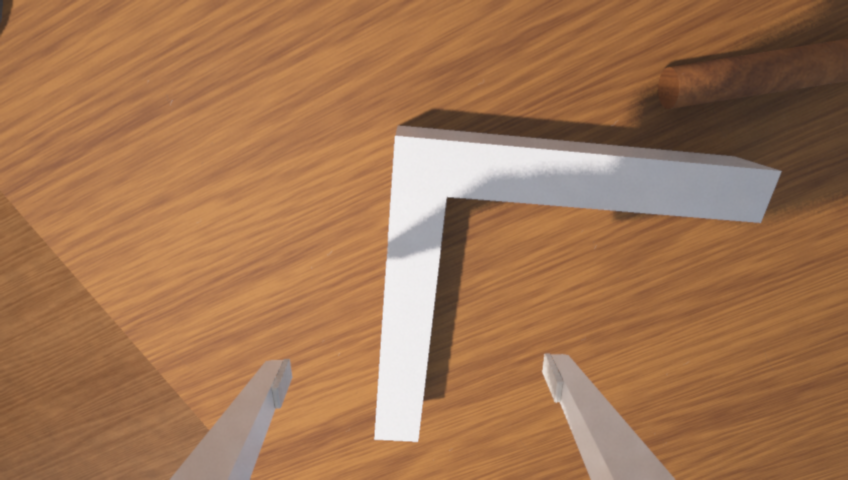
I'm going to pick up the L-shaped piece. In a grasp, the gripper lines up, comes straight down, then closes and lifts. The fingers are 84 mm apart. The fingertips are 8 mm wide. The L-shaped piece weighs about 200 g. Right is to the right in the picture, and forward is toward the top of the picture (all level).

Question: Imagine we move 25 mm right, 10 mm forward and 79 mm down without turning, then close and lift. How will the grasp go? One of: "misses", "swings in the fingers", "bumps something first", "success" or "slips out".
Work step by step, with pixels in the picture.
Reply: Open fingertips: [380, 245] and [552, 242]
Their height above the table: 16 mm
Way in: clear.
The fingers overlap it by 14 mm from their tips.
Width at the pads: 24 mm
Once gripped, the pads press on it about 5° from head-on.
Weight: about 200 g
Center of mass: [492, 242], 38 mm horizontally from the middle of where it's gripped
The pads can hold that.
Answer: success
